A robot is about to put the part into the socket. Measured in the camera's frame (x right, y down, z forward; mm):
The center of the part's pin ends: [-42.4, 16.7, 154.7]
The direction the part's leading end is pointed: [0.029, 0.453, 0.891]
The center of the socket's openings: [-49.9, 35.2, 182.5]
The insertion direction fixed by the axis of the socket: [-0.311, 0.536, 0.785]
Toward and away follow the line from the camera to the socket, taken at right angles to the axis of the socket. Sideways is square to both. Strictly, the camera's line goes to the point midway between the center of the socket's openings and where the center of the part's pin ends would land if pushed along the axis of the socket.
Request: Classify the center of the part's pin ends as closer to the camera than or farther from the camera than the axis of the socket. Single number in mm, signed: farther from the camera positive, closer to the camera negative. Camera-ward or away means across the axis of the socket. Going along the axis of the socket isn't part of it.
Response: -0.6
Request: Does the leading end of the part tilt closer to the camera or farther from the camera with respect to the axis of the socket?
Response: Farther
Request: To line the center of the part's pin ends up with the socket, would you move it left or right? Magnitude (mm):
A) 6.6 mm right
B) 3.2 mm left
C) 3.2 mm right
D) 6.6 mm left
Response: C
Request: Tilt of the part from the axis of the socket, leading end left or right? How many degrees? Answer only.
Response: Right, 19 degrees
